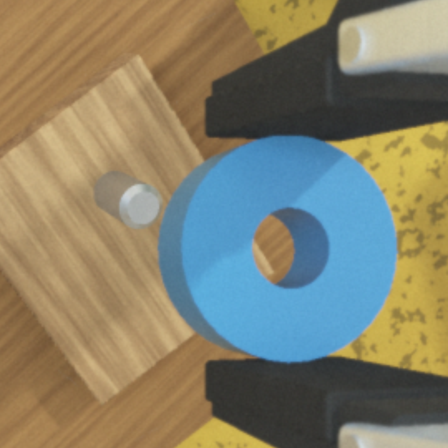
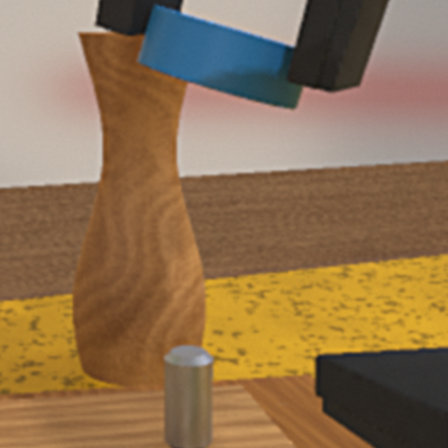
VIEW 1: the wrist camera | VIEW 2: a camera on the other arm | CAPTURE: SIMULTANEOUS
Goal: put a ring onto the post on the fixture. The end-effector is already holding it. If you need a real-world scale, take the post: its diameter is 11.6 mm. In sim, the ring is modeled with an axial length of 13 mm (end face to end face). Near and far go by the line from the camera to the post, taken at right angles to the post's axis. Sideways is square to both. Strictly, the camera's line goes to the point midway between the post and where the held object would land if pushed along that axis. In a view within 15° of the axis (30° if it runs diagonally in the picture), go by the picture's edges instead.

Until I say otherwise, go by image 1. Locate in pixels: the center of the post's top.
(143, 207)

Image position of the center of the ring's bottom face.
(258, 250)

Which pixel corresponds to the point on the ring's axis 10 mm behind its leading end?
(282, 248)

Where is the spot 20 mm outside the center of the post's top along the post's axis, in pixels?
(175, 225)

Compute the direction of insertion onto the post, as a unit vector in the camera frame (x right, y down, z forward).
[-0.23, -0.24, 0.94]

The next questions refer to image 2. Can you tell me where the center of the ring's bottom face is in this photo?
(216, 84)

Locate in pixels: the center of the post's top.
(188, 351)

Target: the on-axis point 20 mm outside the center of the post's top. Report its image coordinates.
(189, 269)

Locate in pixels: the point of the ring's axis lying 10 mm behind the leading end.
(229, 43)

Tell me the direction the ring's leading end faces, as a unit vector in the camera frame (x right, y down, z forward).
[-0.28, 0.95, 0.16]

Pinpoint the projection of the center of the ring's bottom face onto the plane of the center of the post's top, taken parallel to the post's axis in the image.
(212, 351)

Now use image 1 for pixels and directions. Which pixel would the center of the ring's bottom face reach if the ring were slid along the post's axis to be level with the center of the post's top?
(134, 188)

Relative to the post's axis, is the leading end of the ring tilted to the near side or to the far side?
Far side

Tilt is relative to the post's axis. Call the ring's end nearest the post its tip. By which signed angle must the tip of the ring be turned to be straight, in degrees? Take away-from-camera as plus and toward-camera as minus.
-12°

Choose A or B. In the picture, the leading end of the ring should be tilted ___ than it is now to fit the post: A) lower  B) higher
B

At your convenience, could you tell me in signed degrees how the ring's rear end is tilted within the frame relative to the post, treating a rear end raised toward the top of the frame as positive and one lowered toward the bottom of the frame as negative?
+12°

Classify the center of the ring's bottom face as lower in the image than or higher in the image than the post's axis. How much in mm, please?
3.3 mm higher

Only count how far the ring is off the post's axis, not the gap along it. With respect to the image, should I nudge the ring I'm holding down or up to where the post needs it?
down

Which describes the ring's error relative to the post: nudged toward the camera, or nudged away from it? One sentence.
It's nudged toward the camera.

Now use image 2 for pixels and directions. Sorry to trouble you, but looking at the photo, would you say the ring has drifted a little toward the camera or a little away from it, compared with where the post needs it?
away
